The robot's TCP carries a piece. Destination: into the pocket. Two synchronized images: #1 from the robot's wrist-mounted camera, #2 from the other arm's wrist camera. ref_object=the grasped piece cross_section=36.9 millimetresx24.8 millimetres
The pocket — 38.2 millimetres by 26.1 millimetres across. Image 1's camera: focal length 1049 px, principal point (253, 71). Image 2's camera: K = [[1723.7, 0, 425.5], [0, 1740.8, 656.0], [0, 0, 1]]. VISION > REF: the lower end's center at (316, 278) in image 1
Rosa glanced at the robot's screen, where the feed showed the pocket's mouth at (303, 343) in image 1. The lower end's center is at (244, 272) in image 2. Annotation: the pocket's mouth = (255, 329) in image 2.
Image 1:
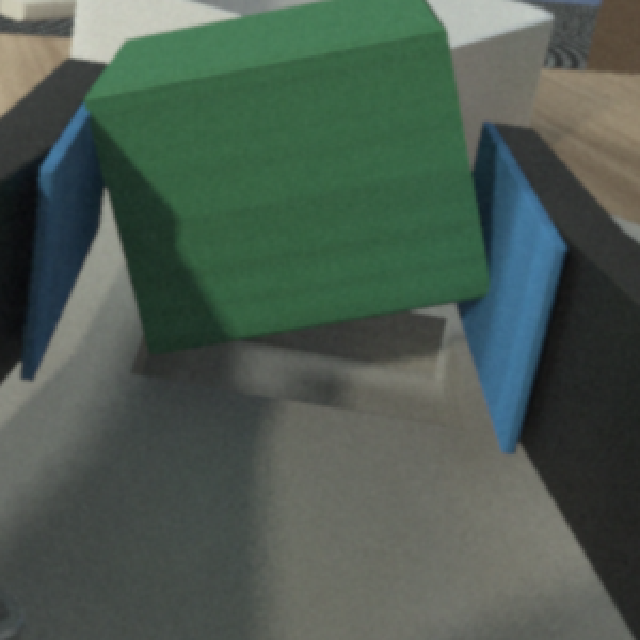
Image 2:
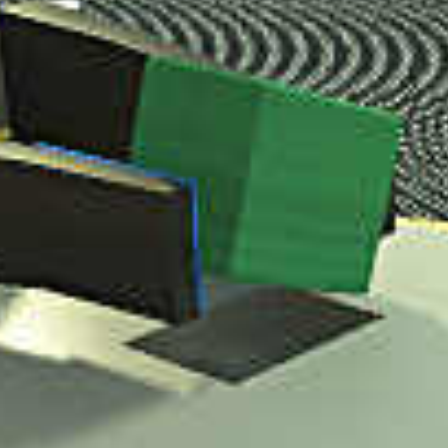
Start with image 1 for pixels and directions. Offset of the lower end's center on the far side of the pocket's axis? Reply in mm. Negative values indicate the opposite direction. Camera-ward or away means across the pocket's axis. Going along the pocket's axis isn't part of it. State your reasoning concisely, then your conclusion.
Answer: Image 1: lower end at (316, 278), pocket at (303, 343)
Image 2: lower end at (244, 272), pocket at (255, 329)
Let g be the gap along the axis, d the offset away from image 1's camera, and s the offset to the right in image 1
s ≈ 0.1 mm
In image 1 it looks 7.5 mm out along the axis: 0.88 g + 0.48 d = 7.5
In image 2 it looks 9.4 mm out along the axis: 0.93 g - 0.28 d - 0.25 s = 9.4
Solving: g = 9.6 mm, d = -1.9 mm
Answer: -1.9
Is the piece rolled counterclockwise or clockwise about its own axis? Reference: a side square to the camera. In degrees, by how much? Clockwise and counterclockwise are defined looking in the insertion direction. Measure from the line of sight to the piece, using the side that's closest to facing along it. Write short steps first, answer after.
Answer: Across its lower end, its midline runs from (170, 304) to (466, 252)
Square to the camera, that would run from (169, 309) to (464, 248)
So it's rolled about 4° clockwise
Answer: Clockwise, 4°
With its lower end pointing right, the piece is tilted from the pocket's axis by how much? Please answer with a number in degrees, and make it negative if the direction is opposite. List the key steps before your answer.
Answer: Lower end at (316, 278)
30 mm back along its center line: (264, 33)
If it were straight, that would be at (361, 32)
The difference has a component of 94.4 px left
At about 9.07 px/mm, that's 94.4 / 9.07 = 10.4 mm
Its top leans asin(10.4 / 30) = 20° that way, so its lower end points right
Answer: +20
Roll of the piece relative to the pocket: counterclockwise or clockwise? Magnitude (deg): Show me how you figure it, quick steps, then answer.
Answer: Across its lower end, its midline runs from (170, 304) to (466, 252)
Matched to the pocket, that would run from (170, 302) to (466, 254)
So it's rolled about 2° counterclockwise
Answer: Counterclockwise, 2°
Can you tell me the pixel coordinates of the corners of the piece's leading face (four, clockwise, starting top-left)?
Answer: (180, 263), (451, 214), (484, 298), (158, 354)
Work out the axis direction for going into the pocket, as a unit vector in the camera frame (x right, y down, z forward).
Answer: [-0.15, 0.96, 0.26]
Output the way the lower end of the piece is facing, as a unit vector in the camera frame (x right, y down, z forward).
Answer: [0.21, 0.95, 0.24]
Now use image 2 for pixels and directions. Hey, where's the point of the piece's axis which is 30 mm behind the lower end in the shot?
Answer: (280, 87)
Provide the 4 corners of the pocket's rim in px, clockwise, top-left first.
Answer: (119, 344), (275, 280), (386, 315), (233, 386)
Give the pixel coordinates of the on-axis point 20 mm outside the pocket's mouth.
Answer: (250, 213)
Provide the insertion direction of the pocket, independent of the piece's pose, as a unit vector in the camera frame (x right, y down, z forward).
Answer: [-0.01, 0.84, 0.54]
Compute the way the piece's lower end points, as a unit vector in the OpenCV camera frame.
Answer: [-0.22, 0.94, 0.27]
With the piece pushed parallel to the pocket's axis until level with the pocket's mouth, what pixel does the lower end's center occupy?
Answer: (247, 327)
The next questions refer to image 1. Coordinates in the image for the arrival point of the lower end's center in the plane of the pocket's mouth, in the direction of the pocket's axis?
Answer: (303, 351)
